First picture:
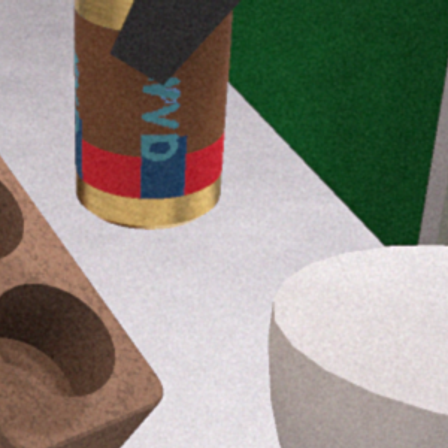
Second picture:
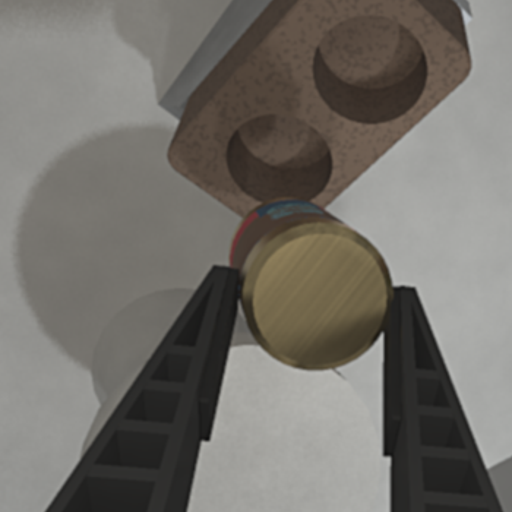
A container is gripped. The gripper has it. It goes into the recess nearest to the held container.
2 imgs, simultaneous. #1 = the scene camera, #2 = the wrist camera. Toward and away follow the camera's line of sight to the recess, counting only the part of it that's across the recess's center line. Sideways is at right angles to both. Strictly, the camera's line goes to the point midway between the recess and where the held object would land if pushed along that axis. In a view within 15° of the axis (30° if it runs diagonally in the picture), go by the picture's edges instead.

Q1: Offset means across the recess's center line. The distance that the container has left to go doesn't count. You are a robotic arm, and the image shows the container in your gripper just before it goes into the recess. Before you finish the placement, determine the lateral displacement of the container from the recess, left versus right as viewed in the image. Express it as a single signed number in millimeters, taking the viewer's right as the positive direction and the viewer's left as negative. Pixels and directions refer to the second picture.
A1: +7.0 mm
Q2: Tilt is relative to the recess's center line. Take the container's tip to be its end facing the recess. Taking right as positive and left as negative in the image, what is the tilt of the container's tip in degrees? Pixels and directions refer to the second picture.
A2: -7.9°
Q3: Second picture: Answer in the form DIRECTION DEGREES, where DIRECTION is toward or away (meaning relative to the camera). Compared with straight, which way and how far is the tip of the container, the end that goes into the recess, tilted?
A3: away 29.7
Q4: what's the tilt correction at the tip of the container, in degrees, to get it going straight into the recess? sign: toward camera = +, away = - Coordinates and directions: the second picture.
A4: +29.7°
